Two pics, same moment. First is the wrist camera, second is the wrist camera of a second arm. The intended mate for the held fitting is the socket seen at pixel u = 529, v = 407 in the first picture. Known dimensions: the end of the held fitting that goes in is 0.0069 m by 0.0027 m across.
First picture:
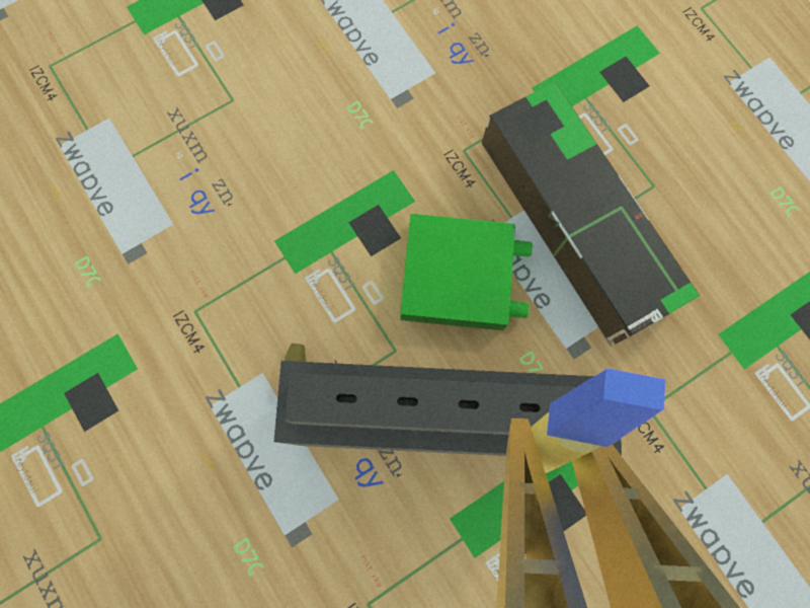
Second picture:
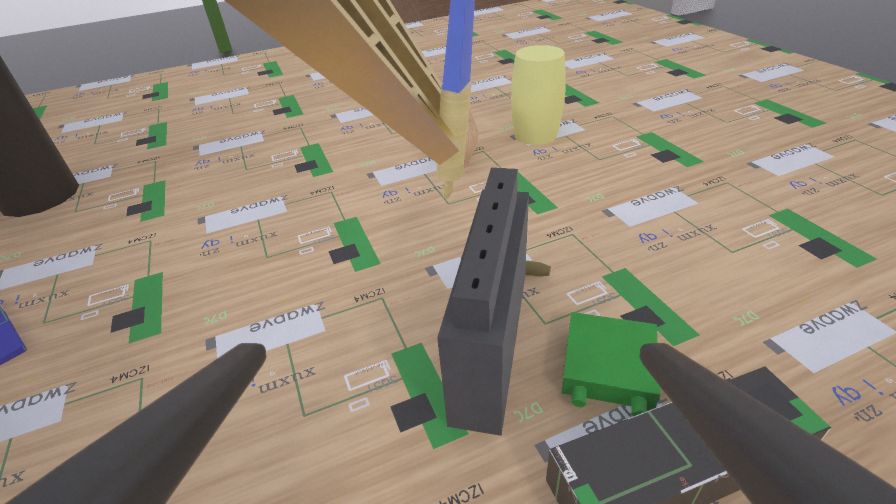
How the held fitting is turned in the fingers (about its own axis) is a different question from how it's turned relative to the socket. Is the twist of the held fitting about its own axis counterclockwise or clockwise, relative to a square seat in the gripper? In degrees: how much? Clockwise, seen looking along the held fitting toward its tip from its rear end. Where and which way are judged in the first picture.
Clockwise, 8°
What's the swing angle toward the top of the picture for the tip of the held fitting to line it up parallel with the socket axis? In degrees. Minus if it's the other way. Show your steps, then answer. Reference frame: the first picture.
Tip at (528, 457)
50 mm back along its center line: (576, 426)
If it were straight, that would be at (574, 456)
The difference has a component of 30.4 px toward the top of the picture
At about 4.7 px/mm, that's 30.4 / 4.7 = 6.5 mm
Its rear end leans asin(6.5 / 50) = 7° that way, so its tip points toward the bottom of the picture
=> 7
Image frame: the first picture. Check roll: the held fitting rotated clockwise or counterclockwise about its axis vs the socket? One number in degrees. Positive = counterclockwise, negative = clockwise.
-8
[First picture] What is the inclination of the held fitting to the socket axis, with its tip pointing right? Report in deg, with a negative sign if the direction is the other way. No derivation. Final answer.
-1
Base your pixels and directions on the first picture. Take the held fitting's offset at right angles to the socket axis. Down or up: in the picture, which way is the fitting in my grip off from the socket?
down
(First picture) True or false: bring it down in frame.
False
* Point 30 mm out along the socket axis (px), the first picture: (550, 399)
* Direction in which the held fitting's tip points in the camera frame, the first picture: [-0.04, 0.35, 0.94]
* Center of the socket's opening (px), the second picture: (482, 254)
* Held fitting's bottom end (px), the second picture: (447, 194)
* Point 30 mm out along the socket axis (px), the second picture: (481, 201)
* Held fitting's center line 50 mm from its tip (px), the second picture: (455, 90)
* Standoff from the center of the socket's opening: 28.6 mm
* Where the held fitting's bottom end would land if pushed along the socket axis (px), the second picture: (451, 243)
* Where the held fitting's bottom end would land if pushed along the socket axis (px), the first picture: (511, 457)
